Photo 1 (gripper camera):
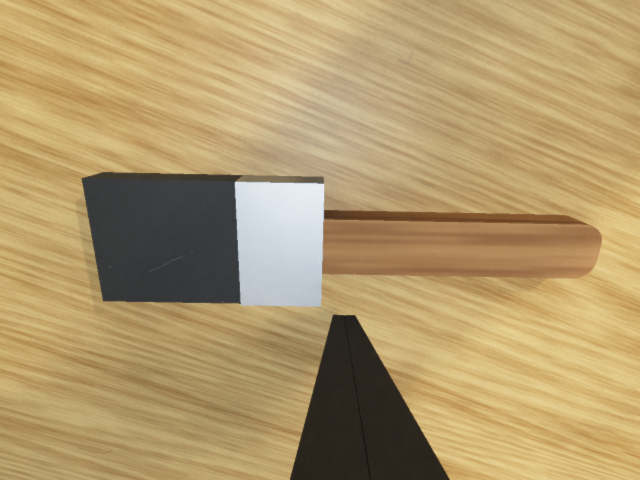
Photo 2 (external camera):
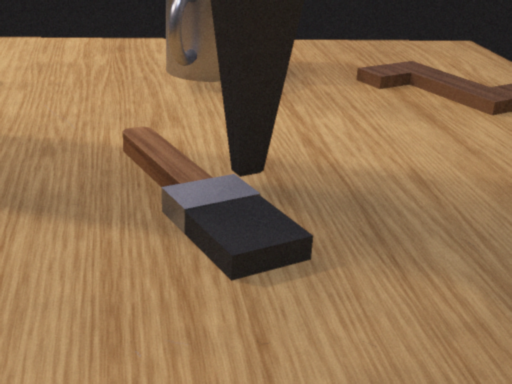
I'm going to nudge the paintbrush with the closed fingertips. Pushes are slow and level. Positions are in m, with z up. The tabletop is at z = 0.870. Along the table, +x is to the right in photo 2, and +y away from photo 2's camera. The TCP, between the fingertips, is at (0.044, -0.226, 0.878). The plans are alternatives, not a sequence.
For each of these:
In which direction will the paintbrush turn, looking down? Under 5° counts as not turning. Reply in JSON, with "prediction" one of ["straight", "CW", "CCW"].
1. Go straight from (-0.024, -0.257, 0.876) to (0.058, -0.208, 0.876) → {"prediction": "CW"}
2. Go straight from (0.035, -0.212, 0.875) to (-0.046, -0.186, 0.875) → {"prediction": "CCW"}
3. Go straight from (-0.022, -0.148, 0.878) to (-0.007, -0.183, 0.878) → {"prediction": "straight"}
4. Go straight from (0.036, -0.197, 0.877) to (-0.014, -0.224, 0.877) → {"prediction": "CCW"}
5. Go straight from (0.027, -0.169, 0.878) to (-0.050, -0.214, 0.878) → {"prediction": "CCW"}
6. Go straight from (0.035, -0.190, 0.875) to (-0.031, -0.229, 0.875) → {"prediction": "CCW"}
